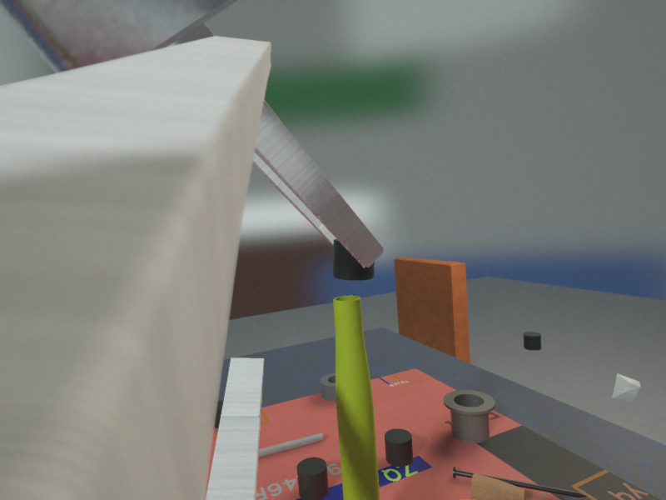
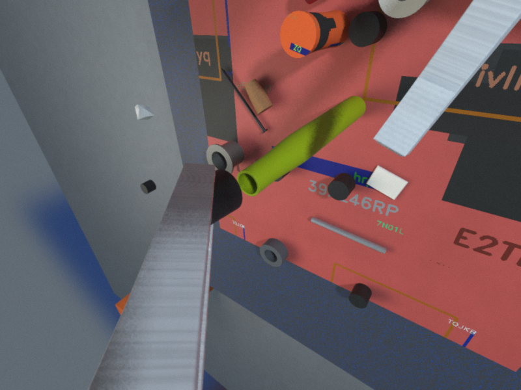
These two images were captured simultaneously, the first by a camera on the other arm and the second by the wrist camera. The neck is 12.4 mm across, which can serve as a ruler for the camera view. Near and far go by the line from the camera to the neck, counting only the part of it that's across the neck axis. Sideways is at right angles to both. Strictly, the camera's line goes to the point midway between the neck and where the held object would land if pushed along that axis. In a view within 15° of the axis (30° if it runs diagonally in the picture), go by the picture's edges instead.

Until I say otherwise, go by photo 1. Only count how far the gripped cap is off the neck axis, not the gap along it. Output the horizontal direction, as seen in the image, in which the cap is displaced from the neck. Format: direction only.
right
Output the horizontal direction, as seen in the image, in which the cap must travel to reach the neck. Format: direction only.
left
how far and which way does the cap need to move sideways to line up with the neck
4 mm left
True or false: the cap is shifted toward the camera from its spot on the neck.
False
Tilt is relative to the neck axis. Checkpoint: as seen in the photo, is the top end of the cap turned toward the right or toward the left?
right
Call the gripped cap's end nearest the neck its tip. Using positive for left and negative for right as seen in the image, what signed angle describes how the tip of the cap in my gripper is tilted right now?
5°
